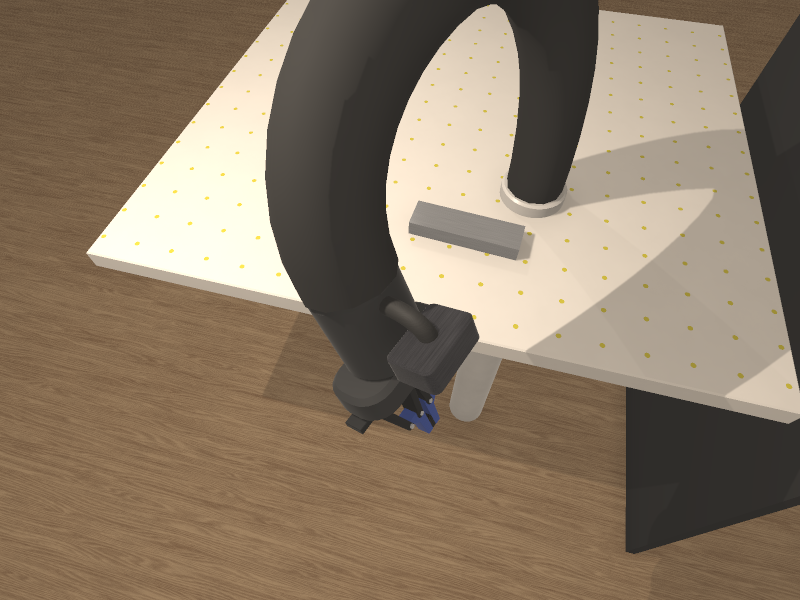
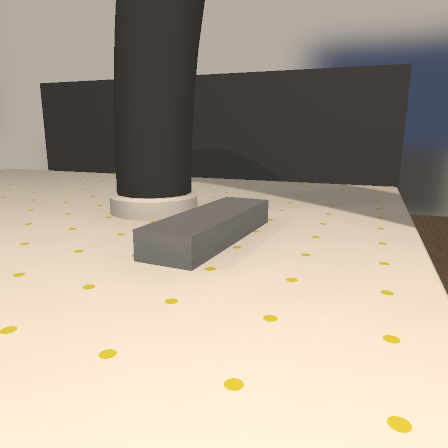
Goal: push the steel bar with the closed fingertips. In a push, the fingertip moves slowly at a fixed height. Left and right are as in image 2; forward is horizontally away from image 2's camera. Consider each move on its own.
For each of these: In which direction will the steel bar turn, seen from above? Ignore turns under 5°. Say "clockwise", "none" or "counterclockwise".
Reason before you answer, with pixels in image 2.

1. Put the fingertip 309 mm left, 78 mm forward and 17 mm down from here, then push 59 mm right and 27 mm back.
Center of mass: (213, 225)
Path: (149, 222) to (227, 232)
Looking along the push, its line passes 27 mm right of the center of mass.
Pushing on the right turns it counterclockwise.
Answer: counterclockwise

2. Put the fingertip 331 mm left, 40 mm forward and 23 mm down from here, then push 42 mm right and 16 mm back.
Center of mass: (213, 225)
Path: (104, 245) to (163, 252)
Looking along the push, its line passes 69 mm right of the center of mass.
Pushing on the right turns it counterclockwise.
Answer: counterclockwise
